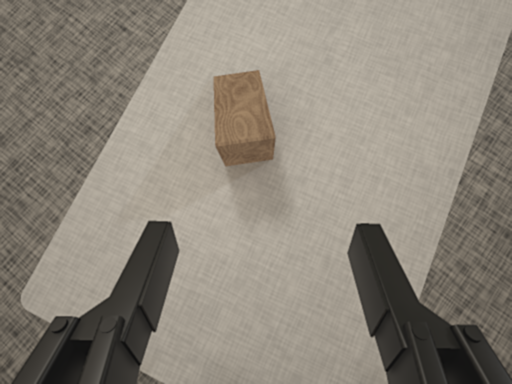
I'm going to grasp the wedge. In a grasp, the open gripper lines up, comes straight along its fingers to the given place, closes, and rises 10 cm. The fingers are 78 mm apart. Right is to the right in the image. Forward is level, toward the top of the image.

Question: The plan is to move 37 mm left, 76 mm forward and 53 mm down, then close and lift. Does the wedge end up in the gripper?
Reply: No.
